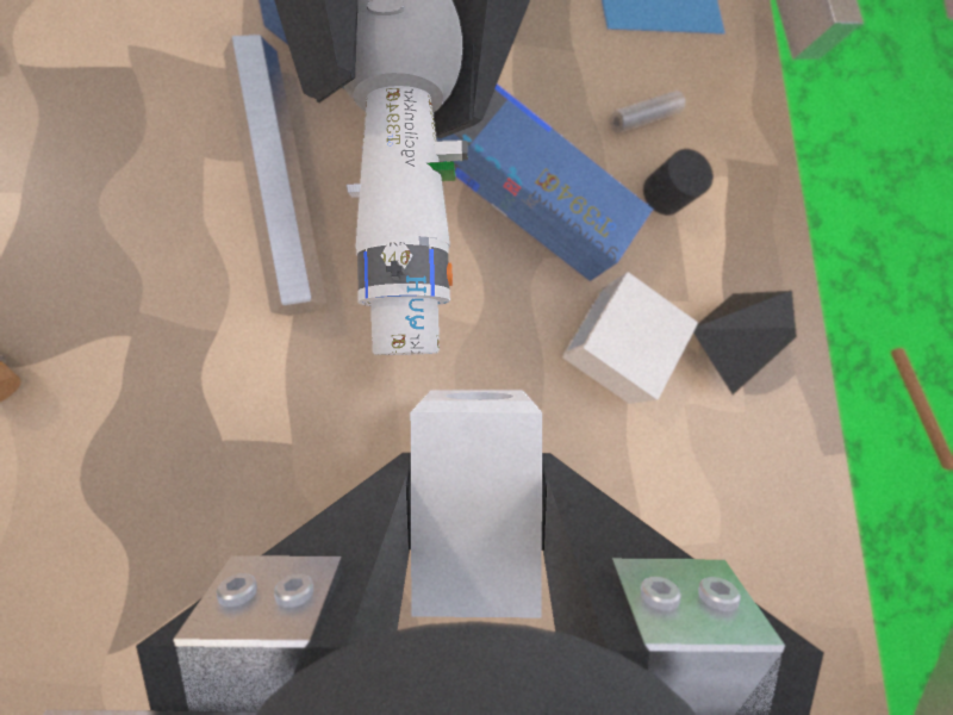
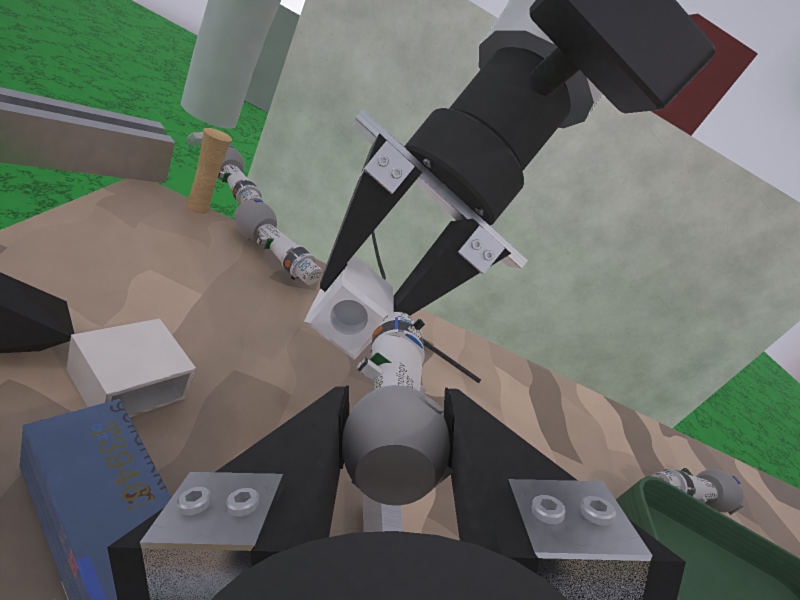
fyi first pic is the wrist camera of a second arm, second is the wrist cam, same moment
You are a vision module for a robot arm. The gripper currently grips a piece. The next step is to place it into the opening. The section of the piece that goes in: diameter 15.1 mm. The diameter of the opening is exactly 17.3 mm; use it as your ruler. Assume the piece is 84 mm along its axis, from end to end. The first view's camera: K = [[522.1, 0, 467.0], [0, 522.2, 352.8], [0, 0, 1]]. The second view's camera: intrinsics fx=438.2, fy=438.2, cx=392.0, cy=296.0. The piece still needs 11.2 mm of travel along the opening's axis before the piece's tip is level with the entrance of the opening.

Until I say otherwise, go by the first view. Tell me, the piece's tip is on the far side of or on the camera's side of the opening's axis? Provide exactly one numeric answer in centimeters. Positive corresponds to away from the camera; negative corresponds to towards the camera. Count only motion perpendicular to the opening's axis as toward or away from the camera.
-1.35

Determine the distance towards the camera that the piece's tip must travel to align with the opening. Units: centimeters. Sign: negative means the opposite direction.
-1.35

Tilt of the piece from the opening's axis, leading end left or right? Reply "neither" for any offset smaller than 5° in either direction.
neither

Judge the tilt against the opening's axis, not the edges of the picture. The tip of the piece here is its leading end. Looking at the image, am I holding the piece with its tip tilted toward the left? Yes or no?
No

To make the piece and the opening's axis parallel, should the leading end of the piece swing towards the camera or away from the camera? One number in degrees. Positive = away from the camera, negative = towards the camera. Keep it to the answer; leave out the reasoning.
+4

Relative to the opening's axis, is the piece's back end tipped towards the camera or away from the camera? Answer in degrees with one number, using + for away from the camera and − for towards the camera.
+4

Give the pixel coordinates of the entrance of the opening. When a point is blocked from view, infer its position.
(479, 395)

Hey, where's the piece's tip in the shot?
(406, 353)

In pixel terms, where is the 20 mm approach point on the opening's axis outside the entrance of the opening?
(479, 317)

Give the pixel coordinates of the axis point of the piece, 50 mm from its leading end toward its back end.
(399, 136)

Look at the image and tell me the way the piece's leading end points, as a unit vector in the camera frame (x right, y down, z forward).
[0.03, 1.00, -0.04]

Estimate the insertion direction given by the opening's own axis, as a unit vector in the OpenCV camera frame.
[0.00, 1.00, 0.03]

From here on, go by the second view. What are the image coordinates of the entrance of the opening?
(349, 317)

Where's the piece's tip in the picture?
(397, 326)

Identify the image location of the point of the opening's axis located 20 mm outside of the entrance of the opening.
(344, 335)

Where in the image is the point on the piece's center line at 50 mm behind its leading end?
(396, 396)

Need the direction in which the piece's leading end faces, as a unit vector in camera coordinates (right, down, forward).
[0.02, -0.39, 0.92]

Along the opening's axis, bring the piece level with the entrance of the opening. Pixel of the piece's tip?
(397, 317)

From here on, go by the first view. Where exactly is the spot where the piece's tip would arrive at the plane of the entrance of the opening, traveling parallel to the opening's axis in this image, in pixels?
(406, 403)

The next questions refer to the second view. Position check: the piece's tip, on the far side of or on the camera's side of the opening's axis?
camera's side

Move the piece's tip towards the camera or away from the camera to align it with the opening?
away

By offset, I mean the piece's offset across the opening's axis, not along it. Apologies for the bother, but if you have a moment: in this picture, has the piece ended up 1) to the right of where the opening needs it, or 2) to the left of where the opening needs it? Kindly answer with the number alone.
1
